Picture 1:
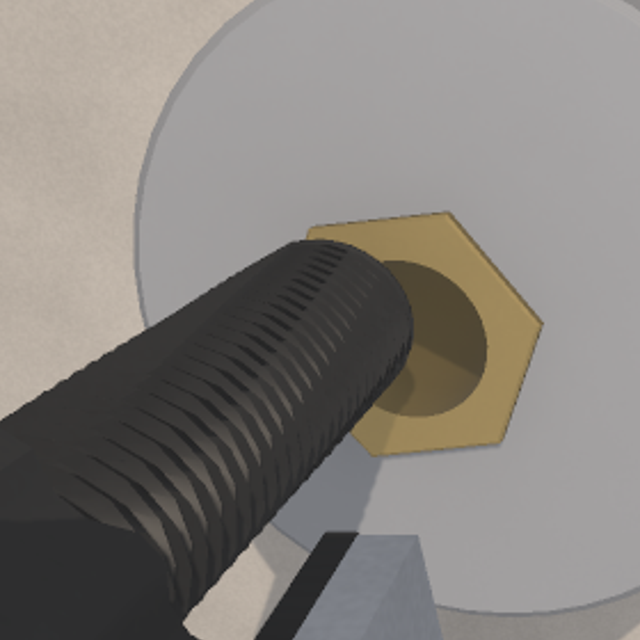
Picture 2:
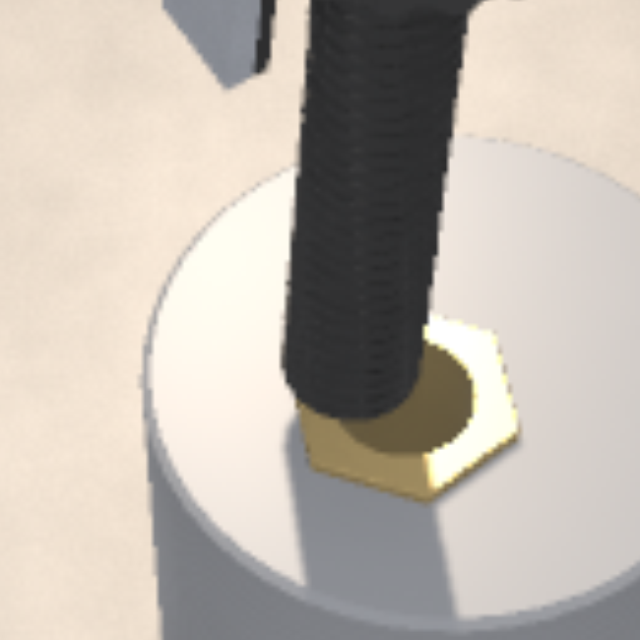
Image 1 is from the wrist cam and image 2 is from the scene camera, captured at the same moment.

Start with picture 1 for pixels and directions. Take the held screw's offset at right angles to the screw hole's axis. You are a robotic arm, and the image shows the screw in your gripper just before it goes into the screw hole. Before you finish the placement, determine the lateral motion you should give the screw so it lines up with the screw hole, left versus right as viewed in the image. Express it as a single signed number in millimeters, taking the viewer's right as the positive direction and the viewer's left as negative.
+6.2 mm

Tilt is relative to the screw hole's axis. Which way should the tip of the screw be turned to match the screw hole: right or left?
Right

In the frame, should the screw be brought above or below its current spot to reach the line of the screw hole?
Below

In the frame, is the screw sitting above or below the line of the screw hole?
Above
